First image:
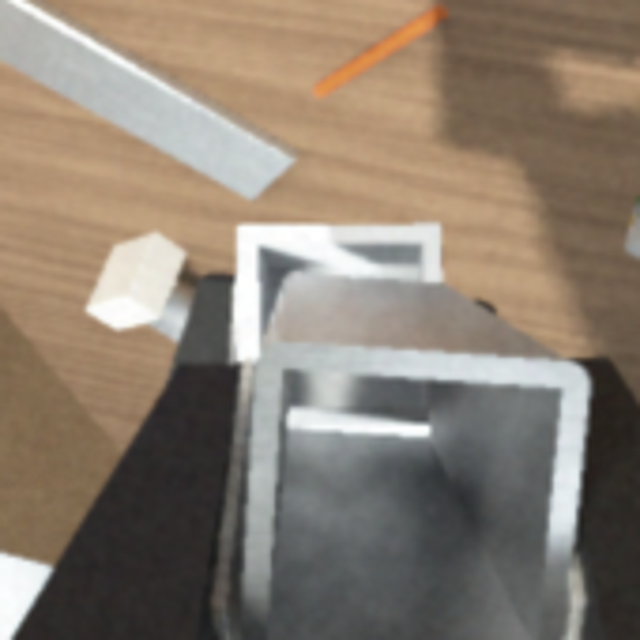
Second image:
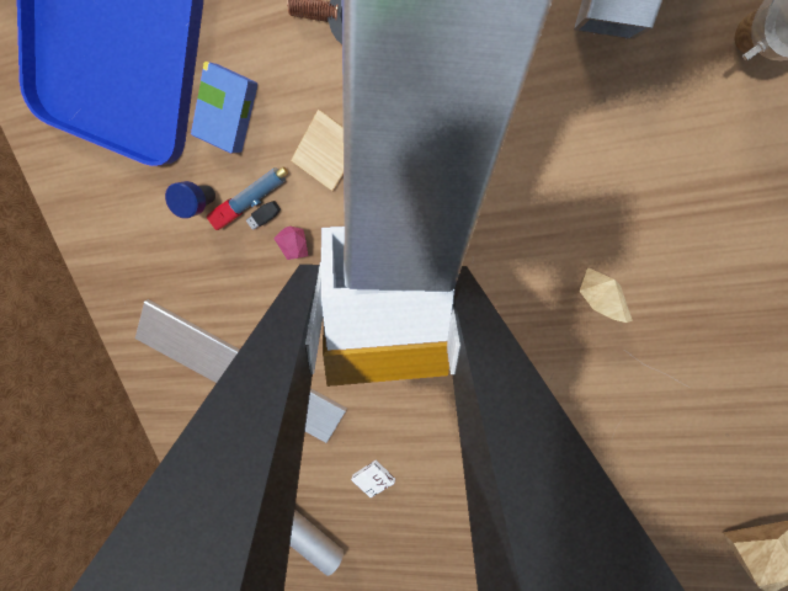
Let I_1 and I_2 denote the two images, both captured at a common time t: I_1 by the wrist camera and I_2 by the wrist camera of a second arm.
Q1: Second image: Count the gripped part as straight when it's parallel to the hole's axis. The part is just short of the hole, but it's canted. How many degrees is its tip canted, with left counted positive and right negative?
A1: +4°

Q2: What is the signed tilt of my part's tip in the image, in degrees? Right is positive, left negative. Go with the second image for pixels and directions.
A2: -4°

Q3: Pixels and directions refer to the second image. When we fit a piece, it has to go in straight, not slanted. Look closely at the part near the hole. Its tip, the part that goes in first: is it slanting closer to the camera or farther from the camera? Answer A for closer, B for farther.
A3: B

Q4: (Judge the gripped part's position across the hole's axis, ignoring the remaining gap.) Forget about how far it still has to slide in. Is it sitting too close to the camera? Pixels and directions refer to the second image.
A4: Yes

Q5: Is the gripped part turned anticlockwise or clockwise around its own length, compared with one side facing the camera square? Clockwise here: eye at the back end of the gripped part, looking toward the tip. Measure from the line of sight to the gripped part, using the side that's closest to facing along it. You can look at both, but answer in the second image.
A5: Anticlockwise

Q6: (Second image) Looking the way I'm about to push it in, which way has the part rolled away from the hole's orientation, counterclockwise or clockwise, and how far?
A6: Clockwise, 5°.

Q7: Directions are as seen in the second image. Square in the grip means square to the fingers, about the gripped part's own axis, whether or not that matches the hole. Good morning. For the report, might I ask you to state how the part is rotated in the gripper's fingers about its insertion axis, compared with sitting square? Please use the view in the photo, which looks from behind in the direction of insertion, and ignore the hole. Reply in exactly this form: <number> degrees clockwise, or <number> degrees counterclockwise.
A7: 5 degrees clockwise

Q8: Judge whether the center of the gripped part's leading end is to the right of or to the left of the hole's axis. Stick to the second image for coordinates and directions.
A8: Right

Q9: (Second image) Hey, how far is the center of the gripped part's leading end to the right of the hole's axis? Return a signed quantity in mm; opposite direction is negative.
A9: 4.9
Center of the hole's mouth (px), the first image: (341, 324)
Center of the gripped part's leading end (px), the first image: (363, 361)
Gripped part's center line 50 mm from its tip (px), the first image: (377, 404)
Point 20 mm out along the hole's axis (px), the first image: (338, 304)
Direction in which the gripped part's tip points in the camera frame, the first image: [-0.11, -0.19, 0.98]
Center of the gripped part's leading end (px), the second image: (398, 248)
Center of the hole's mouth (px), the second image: (381, 255)
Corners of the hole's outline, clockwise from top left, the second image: (331, 232), (421, 227), (440, 281), (333, 288)
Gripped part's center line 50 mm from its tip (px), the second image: (423, 74)
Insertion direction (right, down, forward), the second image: [-0.02, 0.77, 0.63]
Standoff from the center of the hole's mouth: 7.2 mm
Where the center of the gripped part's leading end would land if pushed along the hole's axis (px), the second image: (397, 269)
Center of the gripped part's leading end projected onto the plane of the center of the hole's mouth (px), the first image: (363, 367)

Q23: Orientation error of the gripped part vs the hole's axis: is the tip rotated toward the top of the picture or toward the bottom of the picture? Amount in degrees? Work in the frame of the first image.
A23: Up, 15°

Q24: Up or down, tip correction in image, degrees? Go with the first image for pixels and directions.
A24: Down 15°

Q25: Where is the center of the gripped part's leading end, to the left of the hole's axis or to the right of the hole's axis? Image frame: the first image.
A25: Right

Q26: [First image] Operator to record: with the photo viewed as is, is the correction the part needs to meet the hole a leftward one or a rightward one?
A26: Leftward
